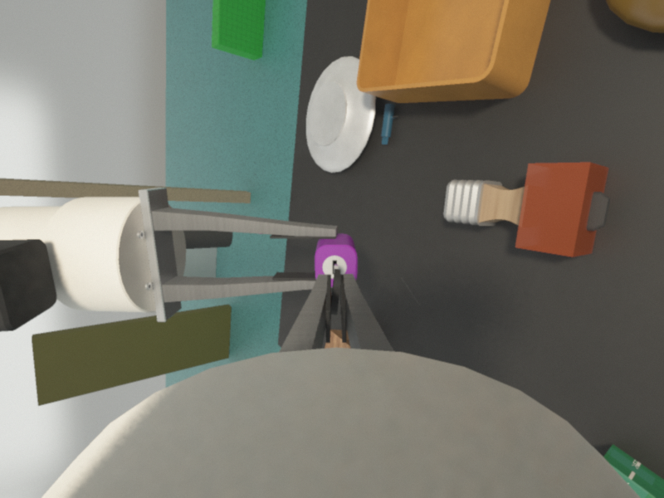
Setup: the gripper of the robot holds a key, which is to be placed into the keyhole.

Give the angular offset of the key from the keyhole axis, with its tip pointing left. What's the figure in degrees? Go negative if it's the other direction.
-0.4
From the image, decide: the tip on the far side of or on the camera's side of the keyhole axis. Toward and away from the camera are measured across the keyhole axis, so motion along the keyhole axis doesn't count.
camera's side
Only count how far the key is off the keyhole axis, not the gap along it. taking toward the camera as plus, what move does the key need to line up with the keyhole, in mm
-2 mm
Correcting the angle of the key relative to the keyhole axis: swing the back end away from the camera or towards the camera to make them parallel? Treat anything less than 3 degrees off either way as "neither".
neither
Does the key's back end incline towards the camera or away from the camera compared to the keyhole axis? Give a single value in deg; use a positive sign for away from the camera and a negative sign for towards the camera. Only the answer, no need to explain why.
0.3
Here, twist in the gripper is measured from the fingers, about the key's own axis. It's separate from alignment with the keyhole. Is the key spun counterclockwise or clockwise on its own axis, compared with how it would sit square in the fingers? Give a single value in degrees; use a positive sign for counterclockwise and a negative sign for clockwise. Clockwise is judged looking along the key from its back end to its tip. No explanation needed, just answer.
-6.3
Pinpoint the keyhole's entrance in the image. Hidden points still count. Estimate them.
[334, 267]
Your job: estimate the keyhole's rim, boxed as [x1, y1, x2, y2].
[332, 260, 336, 274]
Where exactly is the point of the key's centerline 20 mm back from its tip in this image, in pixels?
[335, 278]
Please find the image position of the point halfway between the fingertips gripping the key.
[335, 286]
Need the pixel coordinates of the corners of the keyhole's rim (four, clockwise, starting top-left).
[332, 260], [336, 260], [336, 274], [332, 274]
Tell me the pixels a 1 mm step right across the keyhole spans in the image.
1.7
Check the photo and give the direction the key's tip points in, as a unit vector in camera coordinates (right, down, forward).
[0.01, -0.25, 0.97]
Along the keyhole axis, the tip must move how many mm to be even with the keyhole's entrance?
5 mm
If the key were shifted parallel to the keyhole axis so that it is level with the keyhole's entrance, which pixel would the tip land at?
[335, 264]
